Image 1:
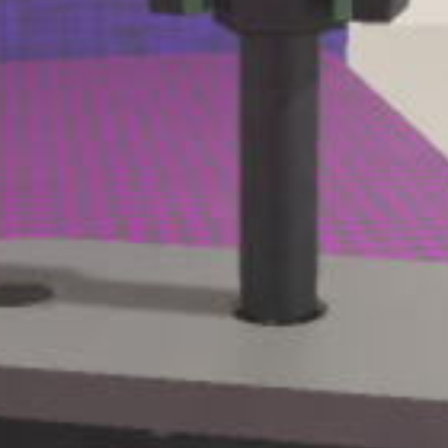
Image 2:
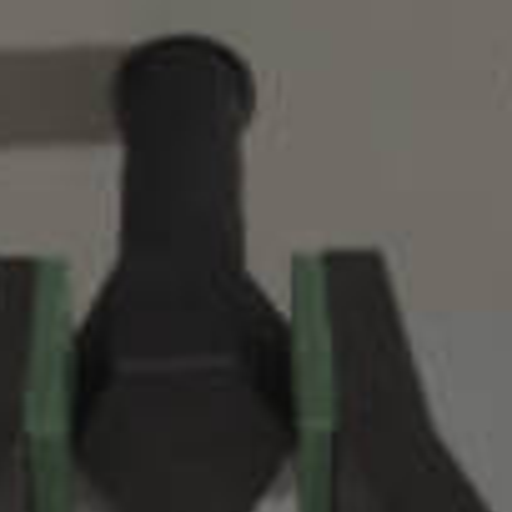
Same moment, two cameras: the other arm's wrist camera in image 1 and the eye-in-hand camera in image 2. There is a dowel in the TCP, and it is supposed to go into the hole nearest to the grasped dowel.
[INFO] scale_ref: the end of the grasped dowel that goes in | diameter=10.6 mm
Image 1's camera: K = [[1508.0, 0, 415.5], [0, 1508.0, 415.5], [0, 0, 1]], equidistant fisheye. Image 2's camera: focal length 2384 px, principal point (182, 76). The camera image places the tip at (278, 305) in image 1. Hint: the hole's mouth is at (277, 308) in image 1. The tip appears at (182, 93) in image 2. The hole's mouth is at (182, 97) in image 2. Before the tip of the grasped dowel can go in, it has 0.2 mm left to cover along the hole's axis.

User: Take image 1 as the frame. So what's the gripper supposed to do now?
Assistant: It's lined up and straight, so guide it straight in.
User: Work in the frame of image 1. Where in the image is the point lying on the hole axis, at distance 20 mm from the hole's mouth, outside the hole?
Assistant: (278, 164)
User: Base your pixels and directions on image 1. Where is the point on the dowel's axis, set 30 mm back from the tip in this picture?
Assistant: (279, 88)
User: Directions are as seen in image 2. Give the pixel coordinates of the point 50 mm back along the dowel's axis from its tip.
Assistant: (182, 424)
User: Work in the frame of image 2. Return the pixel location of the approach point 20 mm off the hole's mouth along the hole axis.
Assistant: (183, 212)
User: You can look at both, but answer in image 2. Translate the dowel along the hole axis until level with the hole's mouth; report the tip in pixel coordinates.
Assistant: (182, 93)
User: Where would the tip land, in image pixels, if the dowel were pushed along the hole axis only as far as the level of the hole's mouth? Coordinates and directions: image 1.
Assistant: (278, 306)
